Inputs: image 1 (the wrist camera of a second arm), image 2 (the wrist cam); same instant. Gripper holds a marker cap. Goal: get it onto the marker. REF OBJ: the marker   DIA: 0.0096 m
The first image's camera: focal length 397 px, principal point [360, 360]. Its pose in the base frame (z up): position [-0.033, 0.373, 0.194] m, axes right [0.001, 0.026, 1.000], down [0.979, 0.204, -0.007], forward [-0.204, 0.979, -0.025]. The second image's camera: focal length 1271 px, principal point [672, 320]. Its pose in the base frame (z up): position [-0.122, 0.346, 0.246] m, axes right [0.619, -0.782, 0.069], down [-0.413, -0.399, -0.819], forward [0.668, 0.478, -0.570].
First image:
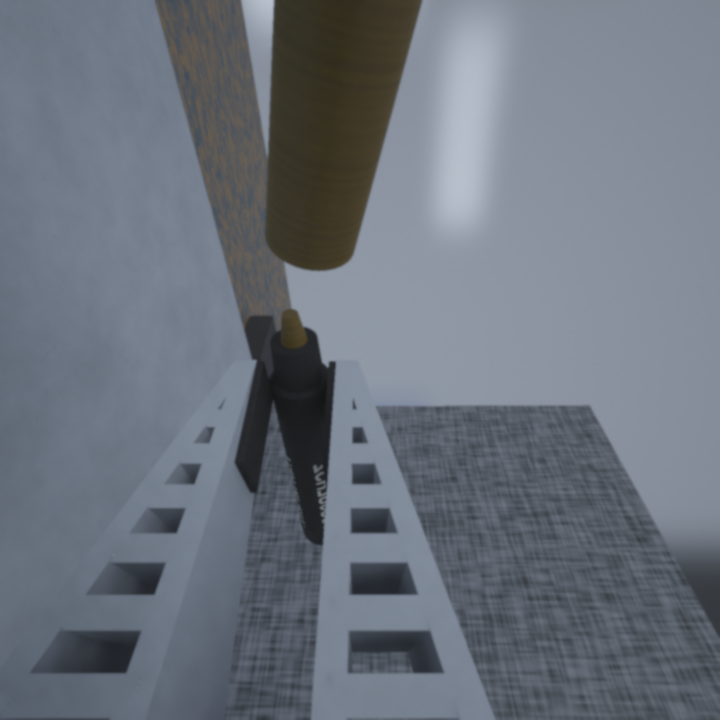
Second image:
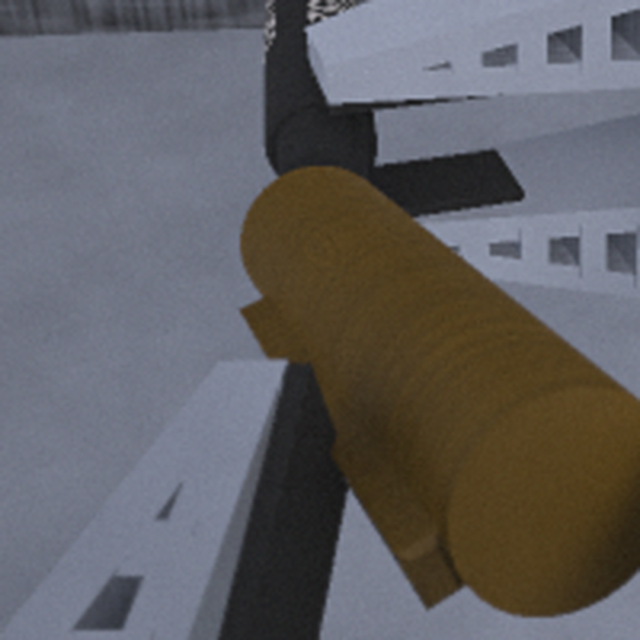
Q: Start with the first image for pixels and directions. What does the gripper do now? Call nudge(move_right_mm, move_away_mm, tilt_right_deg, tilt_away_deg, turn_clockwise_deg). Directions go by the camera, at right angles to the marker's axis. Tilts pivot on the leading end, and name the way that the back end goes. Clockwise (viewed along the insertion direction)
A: nudge(-4.8, 0.1, -11, 16, 0)

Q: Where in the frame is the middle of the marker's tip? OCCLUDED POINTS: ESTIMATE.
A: [289, 313]

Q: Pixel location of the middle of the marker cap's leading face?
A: [310, 240]

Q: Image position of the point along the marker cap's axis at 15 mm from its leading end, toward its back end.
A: [326, 141]

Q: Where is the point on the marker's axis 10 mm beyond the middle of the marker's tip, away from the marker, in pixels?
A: [281, 259]

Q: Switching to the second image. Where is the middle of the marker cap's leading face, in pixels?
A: [318, 240]

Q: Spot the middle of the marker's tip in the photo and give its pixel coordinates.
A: [327, 215]

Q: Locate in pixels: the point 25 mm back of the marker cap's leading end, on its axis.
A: [403, 330]

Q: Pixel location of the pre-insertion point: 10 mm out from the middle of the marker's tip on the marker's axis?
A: [331, 268]

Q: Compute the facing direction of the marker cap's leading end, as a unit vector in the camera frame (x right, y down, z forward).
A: [-0.48, -0.31, 0.82]

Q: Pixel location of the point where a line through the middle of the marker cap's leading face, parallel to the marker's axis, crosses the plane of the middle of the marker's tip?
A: [314, 173]

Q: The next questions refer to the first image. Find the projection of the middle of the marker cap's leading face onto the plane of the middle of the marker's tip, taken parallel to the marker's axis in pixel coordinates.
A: [318, 310]

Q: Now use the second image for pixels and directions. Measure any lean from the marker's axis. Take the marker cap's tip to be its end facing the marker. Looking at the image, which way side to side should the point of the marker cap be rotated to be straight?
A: Right

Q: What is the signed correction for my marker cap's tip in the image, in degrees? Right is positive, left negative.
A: 12.9°

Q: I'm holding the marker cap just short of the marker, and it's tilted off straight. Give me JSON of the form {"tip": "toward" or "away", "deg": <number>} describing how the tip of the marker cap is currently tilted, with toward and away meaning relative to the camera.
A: {"tip": "away", "deg": 14.6}
